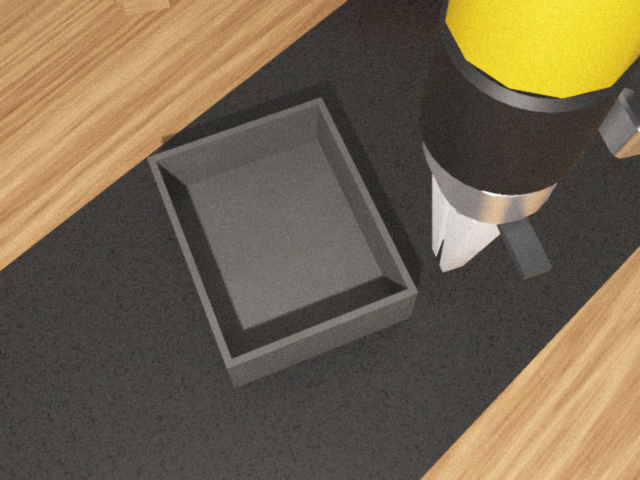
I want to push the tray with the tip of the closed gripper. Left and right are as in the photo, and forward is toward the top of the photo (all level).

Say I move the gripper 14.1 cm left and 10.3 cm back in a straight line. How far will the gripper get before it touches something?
About 2.1 cm
